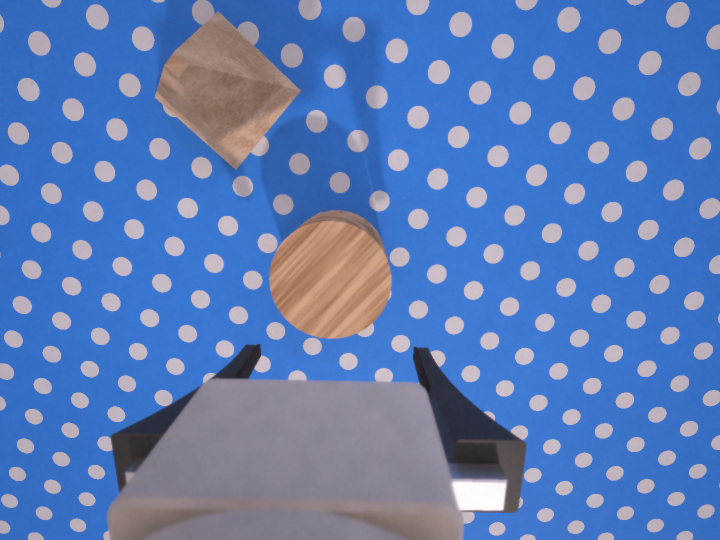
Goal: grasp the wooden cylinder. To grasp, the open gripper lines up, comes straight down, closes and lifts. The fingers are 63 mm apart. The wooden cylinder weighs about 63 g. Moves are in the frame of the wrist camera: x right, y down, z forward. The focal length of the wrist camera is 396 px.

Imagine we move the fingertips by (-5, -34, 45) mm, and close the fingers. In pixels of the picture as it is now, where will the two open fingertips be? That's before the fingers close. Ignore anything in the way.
(273, 268) and (392, 270)

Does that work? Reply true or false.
true

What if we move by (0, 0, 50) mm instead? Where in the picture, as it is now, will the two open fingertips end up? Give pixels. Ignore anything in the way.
(283, 331) and (400, 333)
